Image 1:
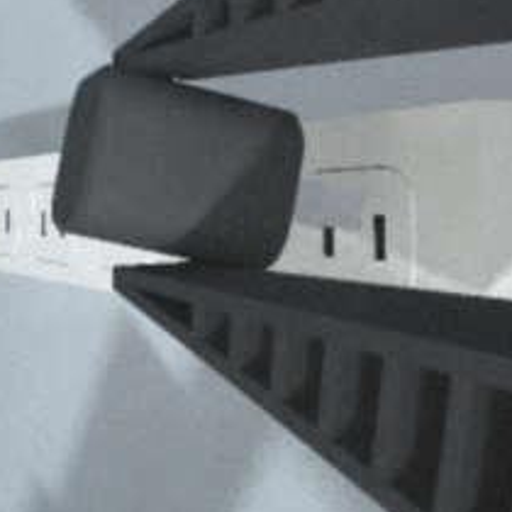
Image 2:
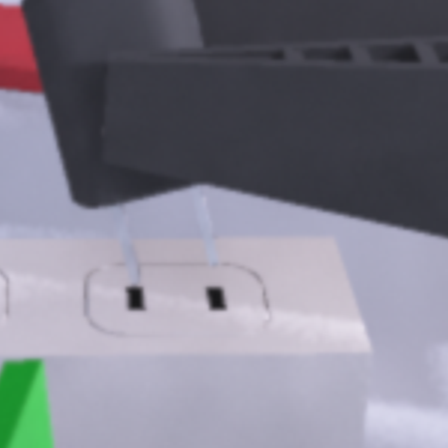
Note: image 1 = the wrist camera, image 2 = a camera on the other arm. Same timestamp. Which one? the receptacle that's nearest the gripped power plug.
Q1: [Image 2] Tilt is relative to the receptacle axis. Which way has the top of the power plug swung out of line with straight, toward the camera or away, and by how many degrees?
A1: Away from the camera, 14°

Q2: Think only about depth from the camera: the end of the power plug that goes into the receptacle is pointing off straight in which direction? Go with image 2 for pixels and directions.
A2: Toward the camera

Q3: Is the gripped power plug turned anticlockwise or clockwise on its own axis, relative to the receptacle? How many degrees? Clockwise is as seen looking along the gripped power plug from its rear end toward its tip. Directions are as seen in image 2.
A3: 2° clockwise

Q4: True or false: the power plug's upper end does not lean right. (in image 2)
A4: true

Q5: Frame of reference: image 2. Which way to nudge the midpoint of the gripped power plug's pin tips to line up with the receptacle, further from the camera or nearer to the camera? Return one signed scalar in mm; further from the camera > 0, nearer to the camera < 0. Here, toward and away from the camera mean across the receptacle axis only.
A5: -4
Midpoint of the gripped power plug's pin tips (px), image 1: x=343, y=212
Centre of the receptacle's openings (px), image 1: x=353, y=236
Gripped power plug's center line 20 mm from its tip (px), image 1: x=240, y=187
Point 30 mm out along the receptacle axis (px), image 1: x=216, y=249
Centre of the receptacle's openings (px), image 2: x=175, y=298
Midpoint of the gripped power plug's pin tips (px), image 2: x=175, y=271
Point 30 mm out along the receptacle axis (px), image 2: x=183, y=123
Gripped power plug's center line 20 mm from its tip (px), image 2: x=145, y=150
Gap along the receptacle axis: 3 mm
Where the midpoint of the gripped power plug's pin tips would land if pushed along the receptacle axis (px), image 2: x=174, y=285
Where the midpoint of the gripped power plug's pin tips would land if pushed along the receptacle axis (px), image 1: x=353, y=211
